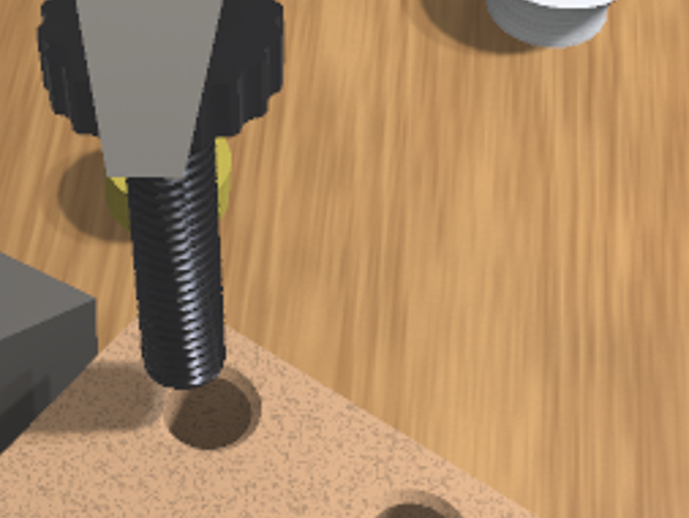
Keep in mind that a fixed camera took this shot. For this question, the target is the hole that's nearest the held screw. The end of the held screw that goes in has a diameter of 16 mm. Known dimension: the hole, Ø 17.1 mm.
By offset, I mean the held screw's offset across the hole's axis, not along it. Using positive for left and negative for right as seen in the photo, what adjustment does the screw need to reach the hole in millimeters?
-4.9 mm

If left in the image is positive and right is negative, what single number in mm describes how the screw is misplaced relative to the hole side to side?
+4.9 mm

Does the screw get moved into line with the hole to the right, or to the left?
right

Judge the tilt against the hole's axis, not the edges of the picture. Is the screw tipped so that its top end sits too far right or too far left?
left

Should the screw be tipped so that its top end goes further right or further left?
right

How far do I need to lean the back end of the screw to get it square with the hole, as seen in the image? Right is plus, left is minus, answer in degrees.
5°

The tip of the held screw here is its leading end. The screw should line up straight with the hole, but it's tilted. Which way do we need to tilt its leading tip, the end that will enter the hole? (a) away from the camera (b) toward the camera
a

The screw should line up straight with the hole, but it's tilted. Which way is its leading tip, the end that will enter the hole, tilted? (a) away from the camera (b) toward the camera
b

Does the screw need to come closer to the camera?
Yes.
